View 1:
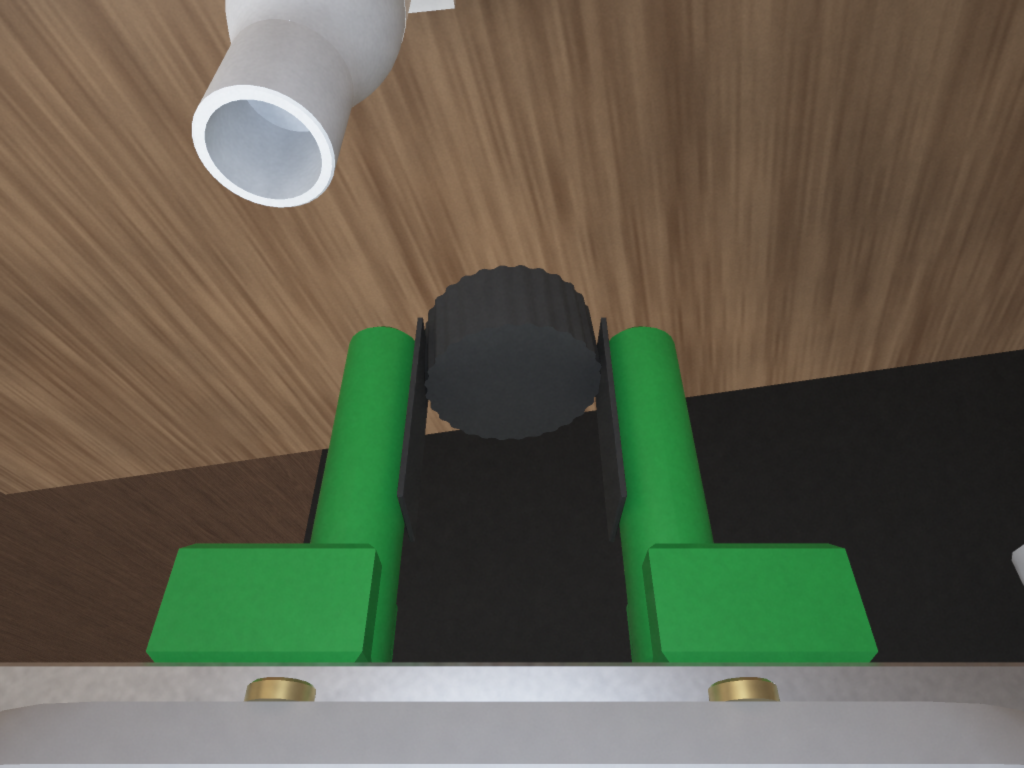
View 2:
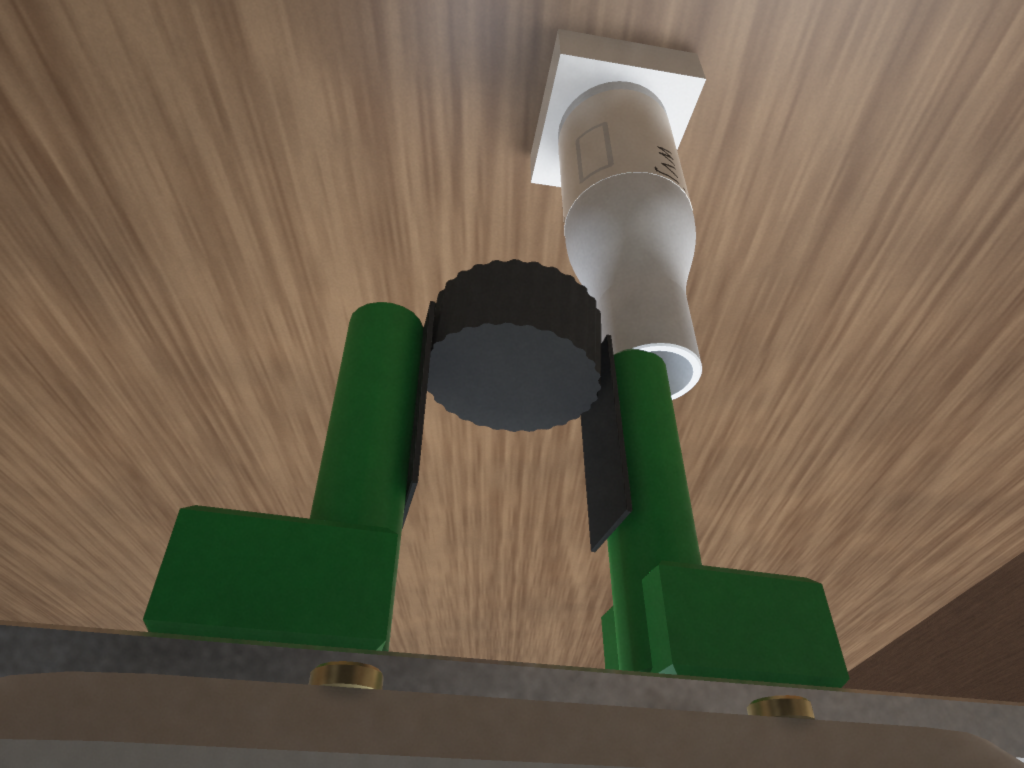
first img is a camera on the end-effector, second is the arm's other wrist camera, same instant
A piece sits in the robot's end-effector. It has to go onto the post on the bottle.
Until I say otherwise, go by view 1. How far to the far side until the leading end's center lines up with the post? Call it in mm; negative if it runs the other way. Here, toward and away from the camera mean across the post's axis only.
-11.7
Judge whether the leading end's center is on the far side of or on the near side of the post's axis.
far side
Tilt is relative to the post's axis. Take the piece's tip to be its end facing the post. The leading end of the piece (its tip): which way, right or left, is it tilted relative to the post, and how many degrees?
Left, 3°
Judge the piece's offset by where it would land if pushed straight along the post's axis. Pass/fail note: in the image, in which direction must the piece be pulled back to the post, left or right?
Left
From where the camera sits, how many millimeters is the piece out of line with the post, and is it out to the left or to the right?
36.8 mm, to the right
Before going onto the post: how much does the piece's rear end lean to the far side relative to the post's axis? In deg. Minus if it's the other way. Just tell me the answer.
-4
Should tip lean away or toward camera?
toward
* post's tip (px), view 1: (264, 152)
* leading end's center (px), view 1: (508, 329)
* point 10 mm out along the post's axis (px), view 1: (246, 199)
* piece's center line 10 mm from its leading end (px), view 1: (513, 381)
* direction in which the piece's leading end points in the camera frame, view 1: [-0.07, -0.76, 0.65]
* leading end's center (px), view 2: (517, 321)
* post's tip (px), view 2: (652, 376)
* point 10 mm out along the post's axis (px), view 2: (659, 420)
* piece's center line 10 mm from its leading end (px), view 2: (511, 376)
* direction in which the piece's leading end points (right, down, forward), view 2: [0.08, -0.80, 0.60]
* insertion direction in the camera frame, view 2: [0.00, -0.79, 0.62]
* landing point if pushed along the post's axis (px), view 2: (516, 261)
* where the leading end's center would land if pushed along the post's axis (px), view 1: (508, 269)
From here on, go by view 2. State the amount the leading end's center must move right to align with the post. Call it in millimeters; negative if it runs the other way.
21.0
